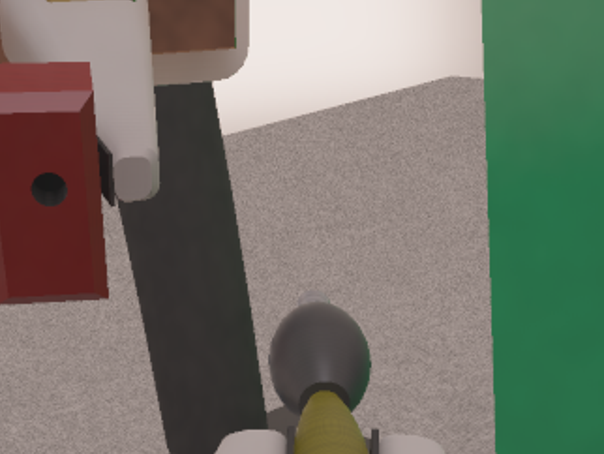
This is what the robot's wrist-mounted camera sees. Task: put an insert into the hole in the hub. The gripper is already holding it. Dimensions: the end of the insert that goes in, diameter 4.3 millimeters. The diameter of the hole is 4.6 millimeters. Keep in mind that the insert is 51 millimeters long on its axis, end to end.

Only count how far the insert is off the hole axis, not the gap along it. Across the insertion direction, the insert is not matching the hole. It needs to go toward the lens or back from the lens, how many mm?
Toward the lens, 16.7 mm.

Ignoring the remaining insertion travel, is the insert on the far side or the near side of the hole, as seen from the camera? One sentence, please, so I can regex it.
It is on the far side.

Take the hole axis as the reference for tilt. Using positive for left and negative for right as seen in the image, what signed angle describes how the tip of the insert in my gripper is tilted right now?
-8°

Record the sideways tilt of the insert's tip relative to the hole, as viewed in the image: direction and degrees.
Right, 8°

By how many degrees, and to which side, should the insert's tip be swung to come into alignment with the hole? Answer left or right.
8 degrees, left

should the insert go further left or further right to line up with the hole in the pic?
further left

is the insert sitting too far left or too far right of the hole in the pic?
too far right

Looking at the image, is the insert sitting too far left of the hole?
No
